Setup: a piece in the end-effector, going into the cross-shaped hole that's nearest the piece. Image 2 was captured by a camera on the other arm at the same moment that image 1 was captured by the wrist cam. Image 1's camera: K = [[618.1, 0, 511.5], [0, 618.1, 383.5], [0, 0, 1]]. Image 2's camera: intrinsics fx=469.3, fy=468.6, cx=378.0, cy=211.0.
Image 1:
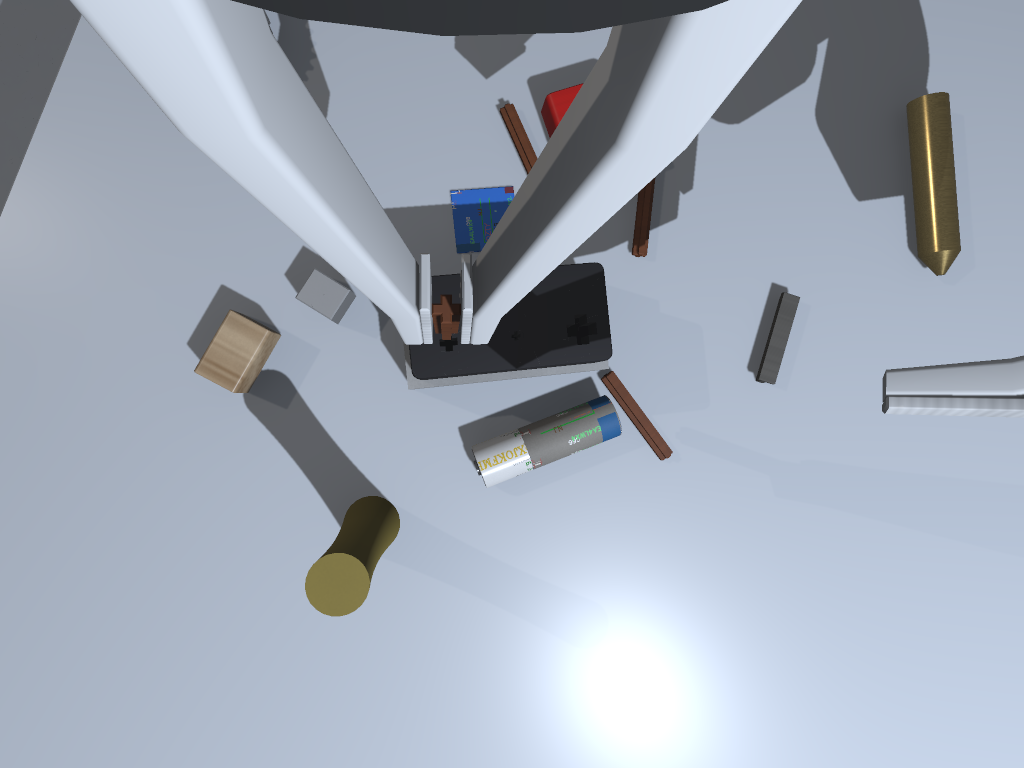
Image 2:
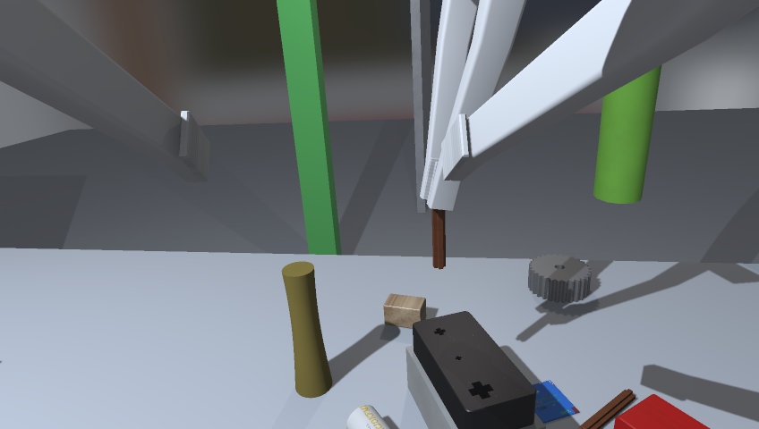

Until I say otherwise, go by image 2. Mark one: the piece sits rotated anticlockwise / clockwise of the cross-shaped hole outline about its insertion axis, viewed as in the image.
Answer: clockwise
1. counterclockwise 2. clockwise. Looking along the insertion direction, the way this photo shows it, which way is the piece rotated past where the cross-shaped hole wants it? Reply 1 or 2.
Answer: 2
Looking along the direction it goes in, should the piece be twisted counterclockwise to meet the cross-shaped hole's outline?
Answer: Yes.
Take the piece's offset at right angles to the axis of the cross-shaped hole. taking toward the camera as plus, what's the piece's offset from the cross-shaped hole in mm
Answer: -1.0 mm
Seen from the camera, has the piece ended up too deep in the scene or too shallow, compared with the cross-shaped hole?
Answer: Too deep
